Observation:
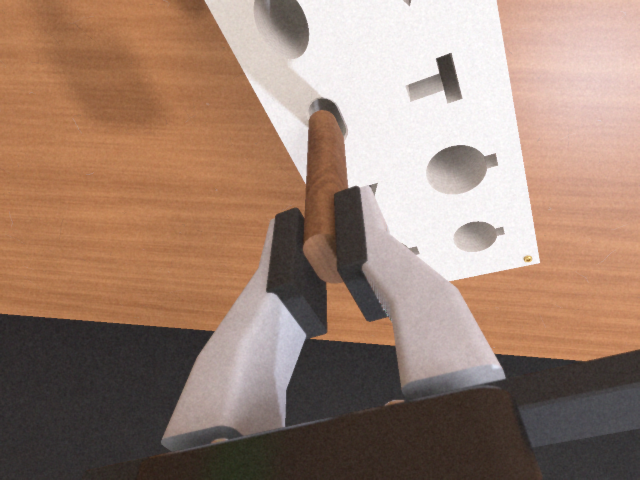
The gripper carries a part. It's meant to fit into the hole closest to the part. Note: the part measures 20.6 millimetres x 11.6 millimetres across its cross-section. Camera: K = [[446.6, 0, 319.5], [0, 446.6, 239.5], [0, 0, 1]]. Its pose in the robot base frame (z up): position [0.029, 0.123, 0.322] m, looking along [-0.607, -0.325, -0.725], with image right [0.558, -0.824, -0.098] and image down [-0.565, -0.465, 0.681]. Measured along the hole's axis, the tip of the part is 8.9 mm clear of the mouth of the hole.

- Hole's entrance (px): (327, 122)
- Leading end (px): (326, 132)
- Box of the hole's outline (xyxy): [308, 99, 345, 143]
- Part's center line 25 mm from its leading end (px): (327, 163)
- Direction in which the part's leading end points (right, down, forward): [0.00, -0.65, 0.76]
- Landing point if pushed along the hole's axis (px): (328, 122)
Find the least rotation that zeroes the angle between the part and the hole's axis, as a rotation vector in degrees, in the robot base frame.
[-3, -5, 0]
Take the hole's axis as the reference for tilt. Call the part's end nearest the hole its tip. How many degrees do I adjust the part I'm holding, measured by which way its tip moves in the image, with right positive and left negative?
5°
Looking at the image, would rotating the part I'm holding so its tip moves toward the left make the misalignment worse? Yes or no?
Yes
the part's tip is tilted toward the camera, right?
no
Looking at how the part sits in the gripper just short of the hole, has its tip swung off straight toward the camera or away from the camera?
Its tip has swung 3° away from the camera.
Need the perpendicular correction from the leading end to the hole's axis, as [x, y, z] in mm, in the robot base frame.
[-0.4, 0.3, 0.0]
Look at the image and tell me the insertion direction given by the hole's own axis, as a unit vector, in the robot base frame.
[0.00, 0.00, -1.00]
